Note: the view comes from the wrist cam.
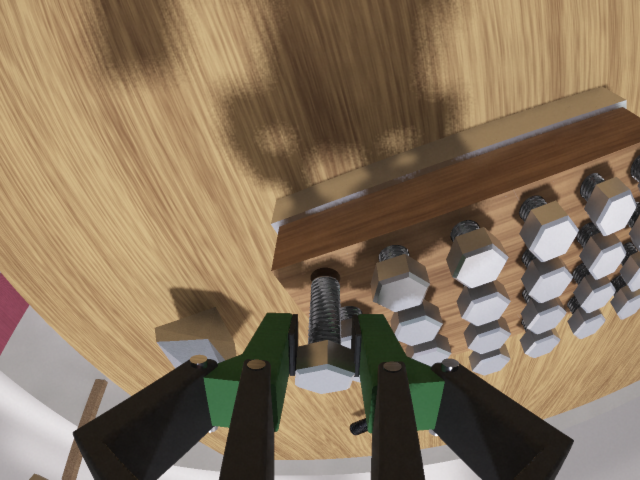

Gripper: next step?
It's lined up and straight, so guide it straight in.
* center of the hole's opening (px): [325, 278]
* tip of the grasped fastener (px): [325, 285]
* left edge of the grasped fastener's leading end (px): [311, 284]
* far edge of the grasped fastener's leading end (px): [325, 294]
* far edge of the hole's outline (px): [325, 288]
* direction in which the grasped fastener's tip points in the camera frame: [0.02, -0.62, 0.79]
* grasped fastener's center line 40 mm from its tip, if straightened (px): [324, 373]
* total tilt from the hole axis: 0.1°
